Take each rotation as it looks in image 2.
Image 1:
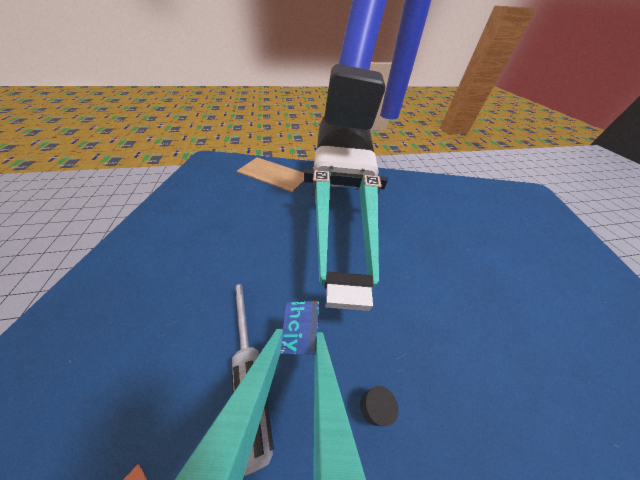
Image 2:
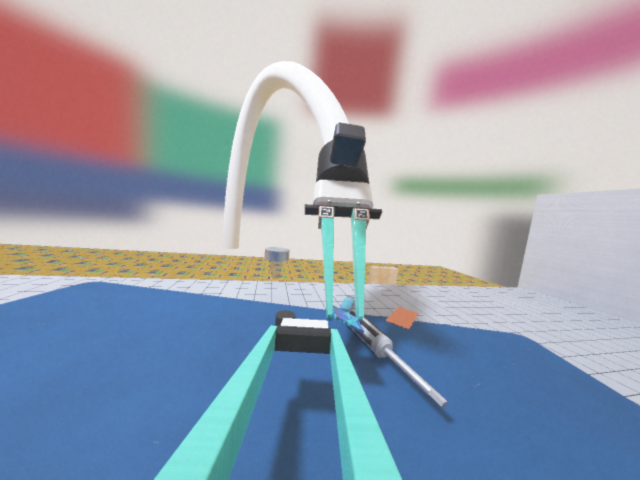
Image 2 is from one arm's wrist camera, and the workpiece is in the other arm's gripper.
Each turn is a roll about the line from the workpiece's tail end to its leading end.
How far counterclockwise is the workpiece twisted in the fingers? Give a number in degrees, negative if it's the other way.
-24.5
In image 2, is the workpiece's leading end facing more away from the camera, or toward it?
Toward
